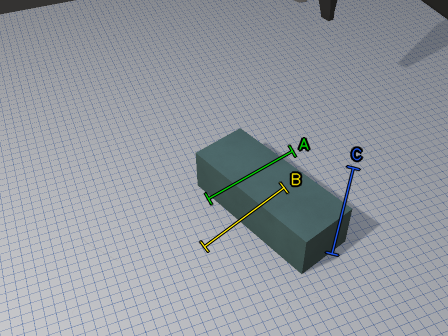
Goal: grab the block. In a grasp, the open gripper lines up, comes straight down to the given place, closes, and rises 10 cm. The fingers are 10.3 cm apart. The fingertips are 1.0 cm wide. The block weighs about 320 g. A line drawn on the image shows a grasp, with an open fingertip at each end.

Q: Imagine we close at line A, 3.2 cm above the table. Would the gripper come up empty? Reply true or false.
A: false
